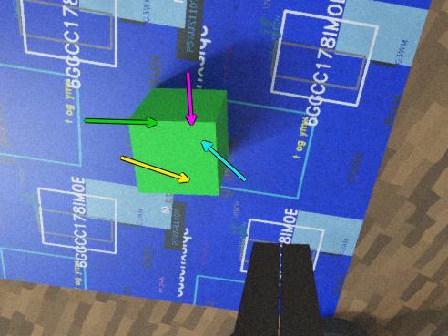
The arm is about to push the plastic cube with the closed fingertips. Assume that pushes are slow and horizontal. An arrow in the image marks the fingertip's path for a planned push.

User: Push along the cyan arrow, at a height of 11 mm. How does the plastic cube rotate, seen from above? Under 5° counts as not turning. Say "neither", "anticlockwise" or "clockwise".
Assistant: neither
